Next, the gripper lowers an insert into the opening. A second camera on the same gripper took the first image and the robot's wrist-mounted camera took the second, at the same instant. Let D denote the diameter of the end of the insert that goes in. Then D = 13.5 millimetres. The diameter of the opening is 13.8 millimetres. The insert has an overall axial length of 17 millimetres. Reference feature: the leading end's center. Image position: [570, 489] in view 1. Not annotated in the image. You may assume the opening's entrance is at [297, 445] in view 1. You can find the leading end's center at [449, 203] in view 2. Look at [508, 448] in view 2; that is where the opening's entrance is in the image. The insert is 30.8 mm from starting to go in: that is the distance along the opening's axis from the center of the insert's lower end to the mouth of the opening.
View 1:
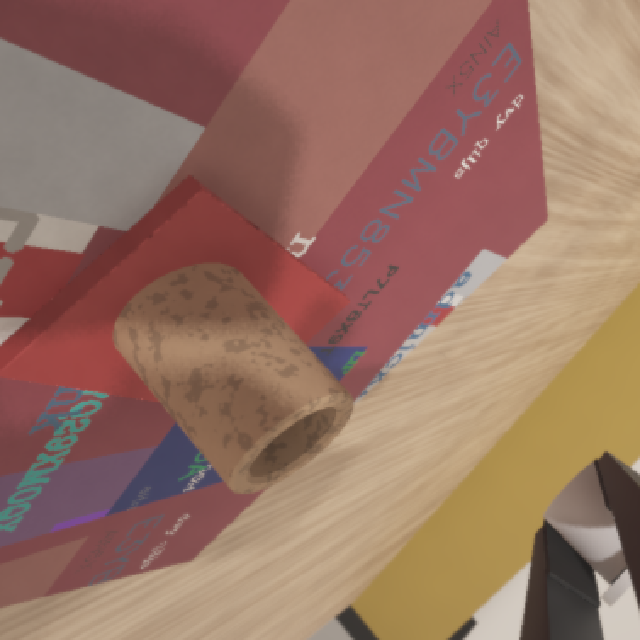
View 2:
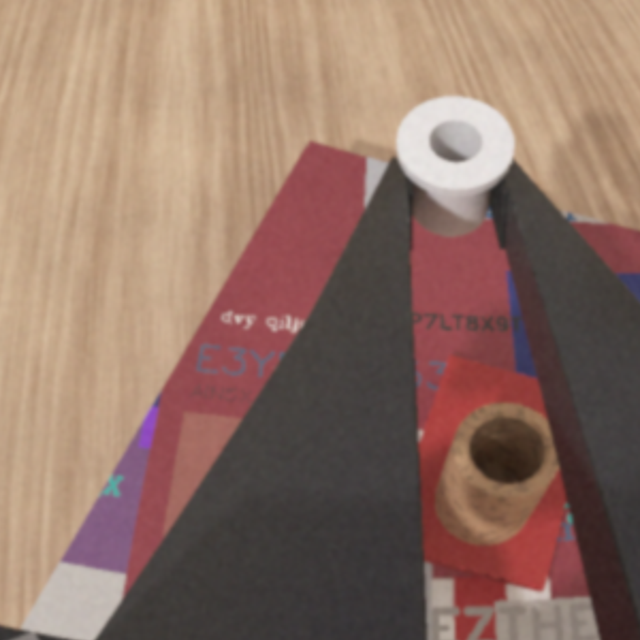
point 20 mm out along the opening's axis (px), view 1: [392, 555]
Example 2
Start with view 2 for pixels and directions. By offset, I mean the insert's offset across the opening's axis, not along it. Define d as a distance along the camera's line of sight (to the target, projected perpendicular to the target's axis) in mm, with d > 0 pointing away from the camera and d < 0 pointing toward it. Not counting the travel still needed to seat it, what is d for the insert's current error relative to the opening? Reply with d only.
26
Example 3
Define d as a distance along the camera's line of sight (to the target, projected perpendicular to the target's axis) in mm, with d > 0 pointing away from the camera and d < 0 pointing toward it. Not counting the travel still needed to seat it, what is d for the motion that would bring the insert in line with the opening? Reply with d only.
-26
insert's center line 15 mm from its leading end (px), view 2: [454, 150]
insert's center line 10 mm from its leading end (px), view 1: [613, 531]
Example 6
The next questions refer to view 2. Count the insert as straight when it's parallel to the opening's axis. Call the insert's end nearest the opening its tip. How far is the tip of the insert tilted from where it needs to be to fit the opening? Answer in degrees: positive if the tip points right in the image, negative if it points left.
+2°
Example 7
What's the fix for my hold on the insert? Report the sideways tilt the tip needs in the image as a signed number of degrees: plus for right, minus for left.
-2°
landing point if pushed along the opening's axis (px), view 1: [452, 365]
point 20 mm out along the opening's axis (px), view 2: [532, 395]
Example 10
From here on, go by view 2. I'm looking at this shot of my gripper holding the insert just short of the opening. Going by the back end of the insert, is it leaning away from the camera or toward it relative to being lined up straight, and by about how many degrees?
Toward the camera, 9°
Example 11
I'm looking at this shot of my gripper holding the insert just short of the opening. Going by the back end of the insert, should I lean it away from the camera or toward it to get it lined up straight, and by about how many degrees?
Away from the camera, 9°
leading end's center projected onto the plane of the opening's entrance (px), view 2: [429, 305]
